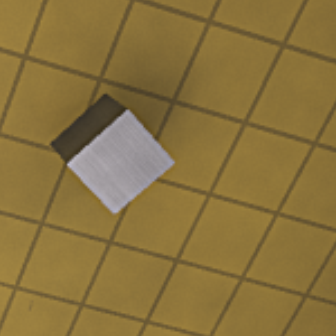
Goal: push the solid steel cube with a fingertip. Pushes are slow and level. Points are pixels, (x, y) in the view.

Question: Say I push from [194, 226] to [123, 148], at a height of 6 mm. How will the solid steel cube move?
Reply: It slides, and turns counterclockwise by about 25° (seen from above).
